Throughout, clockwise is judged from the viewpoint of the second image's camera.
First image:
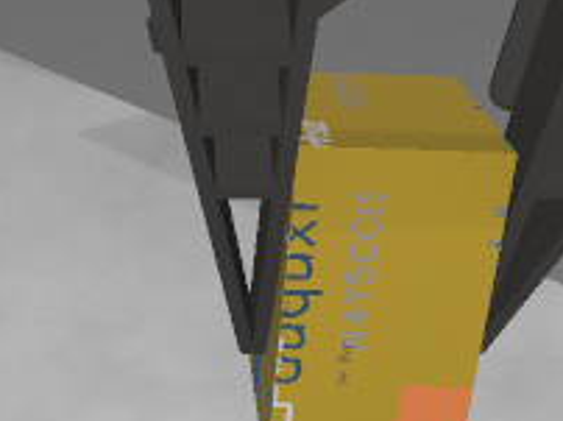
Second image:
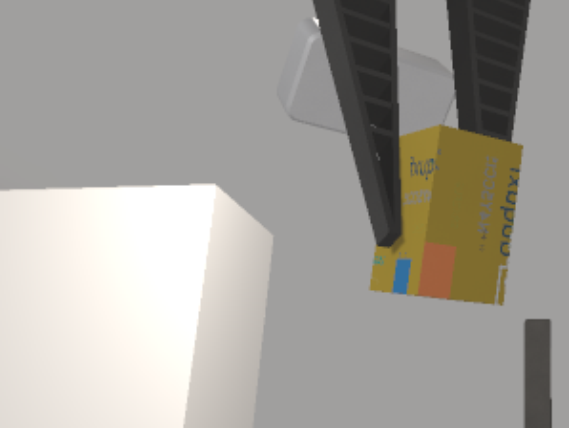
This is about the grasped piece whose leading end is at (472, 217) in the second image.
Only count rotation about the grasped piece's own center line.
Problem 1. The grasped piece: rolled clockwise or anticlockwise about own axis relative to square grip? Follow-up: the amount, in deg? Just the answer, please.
anticlockwise, 2 deg
